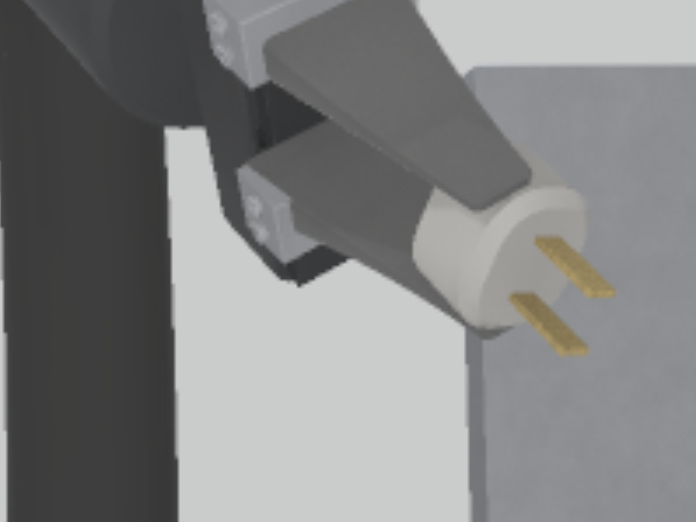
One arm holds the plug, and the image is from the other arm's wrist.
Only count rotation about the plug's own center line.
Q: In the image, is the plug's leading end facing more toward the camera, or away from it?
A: toward
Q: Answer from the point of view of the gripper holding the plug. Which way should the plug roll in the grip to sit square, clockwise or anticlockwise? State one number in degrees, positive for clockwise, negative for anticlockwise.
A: 31
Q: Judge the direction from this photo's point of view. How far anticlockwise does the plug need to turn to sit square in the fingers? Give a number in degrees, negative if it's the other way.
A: 31
